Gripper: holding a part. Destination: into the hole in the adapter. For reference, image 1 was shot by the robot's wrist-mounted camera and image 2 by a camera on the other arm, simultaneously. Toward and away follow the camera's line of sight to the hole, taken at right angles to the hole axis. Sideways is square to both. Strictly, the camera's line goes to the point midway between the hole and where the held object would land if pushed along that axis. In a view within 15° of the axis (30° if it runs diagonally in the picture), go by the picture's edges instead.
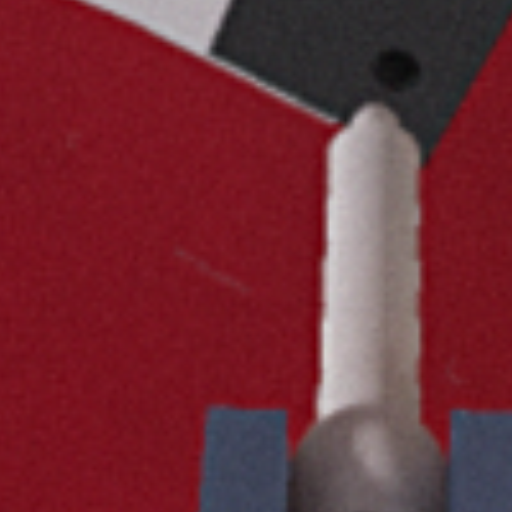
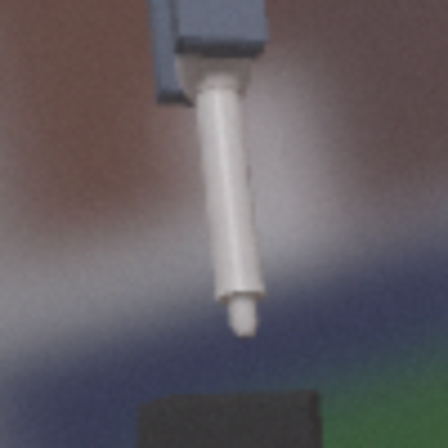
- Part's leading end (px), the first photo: [374, 114]
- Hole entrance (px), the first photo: [397, 72]
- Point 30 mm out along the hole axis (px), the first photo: [284, 311]
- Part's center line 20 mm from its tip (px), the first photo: [371, 283]
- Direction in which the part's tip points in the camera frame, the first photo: [0.01, -0.74, 0.67]
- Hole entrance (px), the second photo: [260, 394]
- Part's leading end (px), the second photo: [245, 336]
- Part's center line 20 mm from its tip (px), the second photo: [229, 200]
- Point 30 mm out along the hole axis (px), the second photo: [252, 175]
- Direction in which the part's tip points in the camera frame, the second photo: [0.14, 0.96, -0.26]
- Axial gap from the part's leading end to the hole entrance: 8.0 mm
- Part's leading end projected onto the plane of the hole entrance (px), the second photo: [247, 394]
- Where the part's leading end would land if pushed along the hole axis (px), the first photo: [402, 56]
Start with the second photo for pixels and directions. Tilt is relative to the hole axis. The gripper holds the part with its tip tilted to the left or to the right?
The tip is tilted to the right.
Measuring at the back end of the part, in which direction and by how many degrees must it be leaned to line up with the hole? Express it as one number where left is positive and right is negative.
-5°
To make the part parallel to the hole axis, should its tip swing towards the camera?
No
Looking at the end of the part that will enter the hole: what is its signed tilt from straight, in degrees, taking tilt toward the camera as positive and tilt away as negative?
15°
